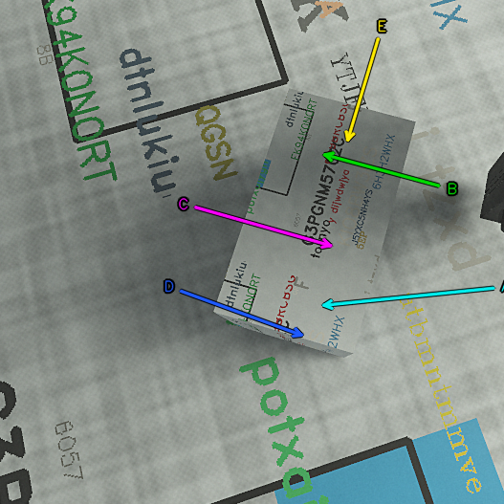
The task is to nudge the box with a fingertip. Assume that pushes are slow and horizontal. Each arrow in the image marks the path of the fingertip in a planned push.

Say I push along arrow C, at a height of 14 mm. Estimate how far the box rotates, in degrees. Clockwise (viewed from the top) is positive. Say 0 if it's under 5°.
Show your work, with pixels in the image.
The push goes from (195, 207) to (330, 245).
In the image, it goes mostly right.
The center of mass is at (318, 233). Projected to the push's height, it's at (318, 241).
The push's line passes through the center of mass.
Pushing right, through the center of mass, slides it with almost no turn.
Answer: 0
